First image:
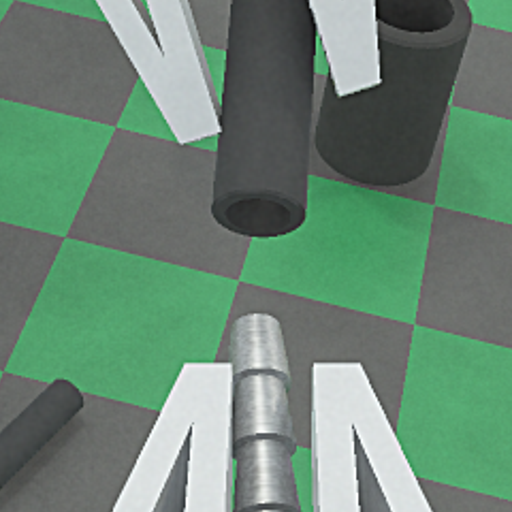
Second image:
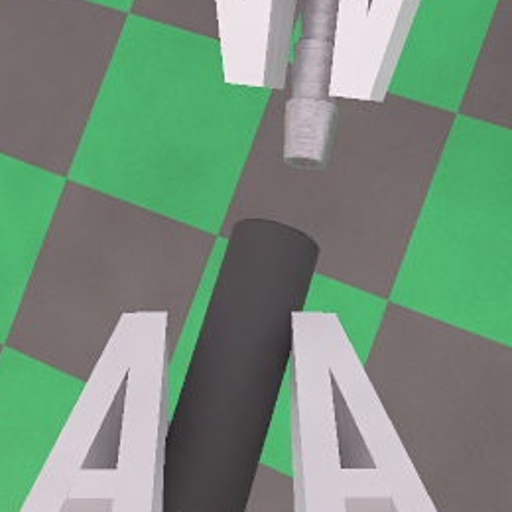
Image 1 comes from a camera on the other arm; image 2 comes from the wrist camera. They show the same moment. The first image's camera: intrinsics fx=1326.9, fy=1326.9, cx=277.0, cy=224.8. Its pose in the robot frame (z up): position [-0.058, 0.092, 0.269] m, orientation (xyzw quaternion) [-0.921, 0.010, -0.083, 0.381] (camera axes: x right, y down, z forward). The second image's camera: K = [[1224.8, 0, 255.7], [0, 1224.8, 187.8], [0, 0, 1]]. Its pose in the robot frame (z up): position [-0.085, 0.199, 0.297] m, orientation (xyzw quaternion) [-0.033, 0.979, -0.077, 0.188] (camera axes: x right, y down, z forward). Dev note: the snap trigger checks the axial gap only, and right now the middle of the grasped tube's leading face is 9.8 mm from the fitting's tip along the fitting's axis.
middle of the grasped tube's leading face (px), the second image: (277, 236)
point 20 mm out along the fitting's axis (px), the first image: (246, 175)
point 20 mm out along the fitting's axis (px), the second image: (281, 339)
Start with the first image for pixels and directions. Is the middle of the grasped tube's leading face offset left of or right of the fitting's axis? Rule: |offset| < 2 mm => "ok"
ok
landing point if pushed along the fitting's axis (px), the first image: (263, 295)
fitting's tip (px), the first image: (255, 328)
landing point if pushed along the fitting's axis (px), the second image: (289, 148)
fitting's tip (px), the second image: (305, 163)
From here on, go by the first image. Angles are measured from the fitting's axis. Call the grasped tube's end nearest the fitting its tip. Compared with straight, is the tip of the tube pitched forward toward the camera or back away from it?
The tip is pitched back away from the camera.
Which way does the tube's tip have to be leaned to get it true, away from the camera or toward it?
Toward
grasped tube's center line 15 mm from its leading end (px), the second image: (236, 369)
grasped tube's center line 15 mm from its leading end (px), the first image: (267, 93)
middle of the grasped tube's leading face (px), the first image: (258, 215)
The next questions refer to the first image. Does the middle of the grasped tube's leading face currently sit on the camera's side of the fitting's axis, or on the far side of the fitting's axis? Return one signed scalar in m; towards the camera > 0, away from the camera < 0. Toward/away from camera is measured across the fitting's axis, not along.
0.0055
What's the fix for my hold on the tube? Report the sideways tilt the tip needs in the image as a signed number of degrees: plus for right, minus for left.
7°
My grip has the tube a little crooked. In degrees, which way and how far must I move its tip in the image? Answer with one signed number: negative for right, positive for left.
-7°
